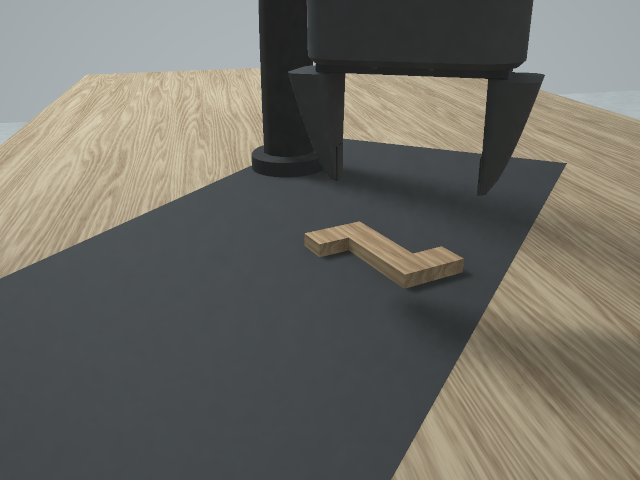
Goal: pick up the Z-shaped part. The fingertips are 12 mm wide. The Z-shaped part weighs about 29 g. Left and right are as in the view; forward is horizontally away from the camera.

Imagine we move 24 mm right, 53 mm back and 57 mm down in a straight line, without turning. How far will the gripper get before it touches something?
All the way
